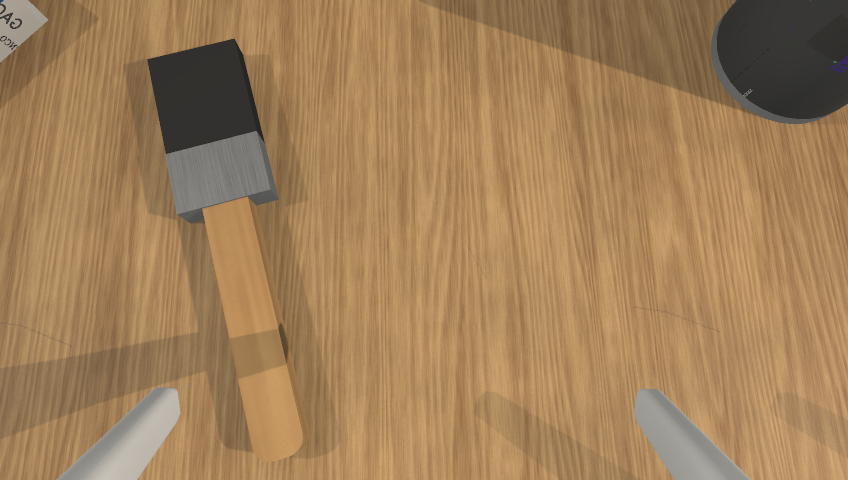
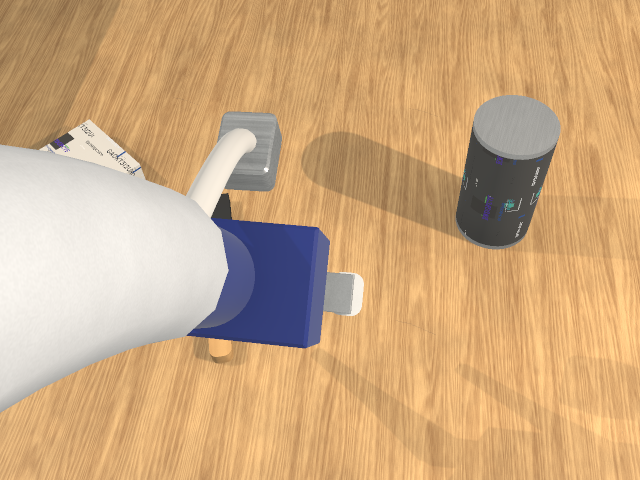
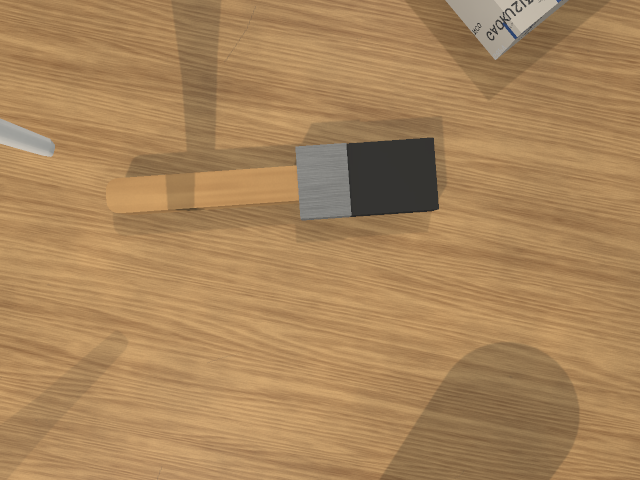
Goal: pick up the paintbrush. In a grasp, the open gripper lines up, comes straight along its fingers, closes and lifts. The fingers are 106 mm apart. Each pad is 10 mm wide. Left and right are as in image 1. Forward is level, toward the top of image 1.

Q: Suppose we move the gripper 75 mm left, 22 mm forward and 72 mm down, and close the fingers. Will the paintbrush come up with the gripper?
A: Yes.
